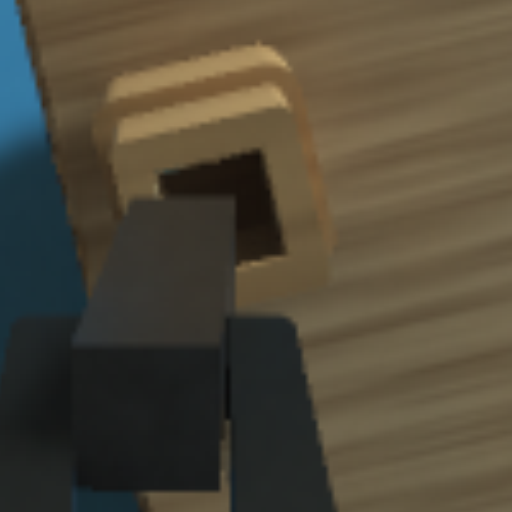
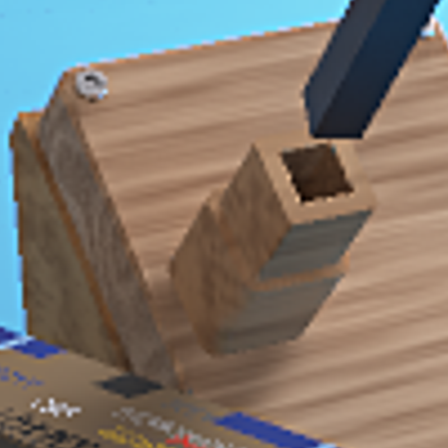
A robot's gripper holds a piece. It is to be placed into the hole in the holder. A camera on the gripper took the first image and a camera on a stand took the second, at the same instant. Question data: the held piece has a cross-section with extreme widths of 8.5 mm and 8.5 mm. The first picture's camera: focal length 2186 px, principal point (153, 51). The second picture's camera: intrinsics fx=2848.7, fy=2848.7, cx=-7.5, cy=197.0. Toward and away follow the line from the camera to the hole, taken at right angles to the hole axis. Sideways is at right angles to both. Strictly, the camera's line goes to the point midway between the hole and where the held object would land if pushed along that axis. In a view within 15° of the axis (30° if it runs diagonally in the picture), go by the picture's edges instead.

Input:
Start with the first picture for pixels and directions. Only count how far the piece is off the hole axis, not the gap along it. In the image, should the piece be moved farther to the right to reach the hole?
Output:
Yes
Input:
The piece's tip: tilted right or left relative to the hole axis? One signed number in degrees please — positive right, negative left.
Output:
+3
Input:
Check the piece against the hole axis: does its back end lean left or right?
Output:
left
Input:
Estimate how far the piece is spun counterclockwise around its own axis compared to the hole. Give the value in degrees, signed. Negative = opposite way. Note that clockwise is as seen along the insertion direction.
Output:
-13
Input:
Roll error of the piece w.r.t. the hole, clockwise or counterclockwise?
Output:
clockwise
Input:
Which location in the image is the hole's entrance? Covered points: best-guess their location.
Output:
(220, 215)
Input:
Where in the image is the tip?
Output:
(183, 248)
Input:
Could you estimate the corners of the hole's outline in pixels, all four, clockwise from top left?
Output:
(155, 175), (261, 150), (285, 255), (180, 279)
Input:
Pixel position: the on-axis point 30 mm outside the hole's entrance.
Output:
(233, 278)
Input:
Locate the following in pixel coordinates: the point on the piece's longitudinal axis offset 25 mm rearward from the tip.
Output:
(168, 314)
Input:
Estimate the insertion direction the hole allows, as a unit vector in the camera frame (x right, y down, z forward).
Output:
[0.00, -0.08, 1.00]
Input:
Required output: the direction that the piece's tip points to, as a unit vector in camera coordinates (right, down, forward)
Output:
[0.06, -0.09, 0.99]
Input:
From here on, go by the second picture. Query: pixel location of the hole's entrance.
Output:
(316, 172)
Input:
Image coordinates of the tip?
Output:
(332, 114)
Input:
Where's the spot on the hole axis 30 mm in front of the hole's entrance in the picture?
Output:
(380, 73)
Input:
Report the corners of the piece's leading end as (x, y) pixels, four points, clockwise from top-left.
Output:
(302, 92), (352, 92), (362, 137), (311, 137)
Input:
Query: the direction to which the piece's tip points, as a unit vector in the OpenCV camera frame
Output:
[-0.18, 0.49, 0.85]
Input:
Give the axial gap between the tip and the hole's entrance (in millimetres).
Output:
17.5
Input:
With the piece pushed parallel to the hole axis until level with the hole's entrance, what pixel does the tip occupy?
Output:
(296, 171)
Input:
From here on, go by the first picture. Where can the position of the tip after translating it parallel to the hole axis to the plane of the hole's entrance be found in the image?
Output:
(180, 214)
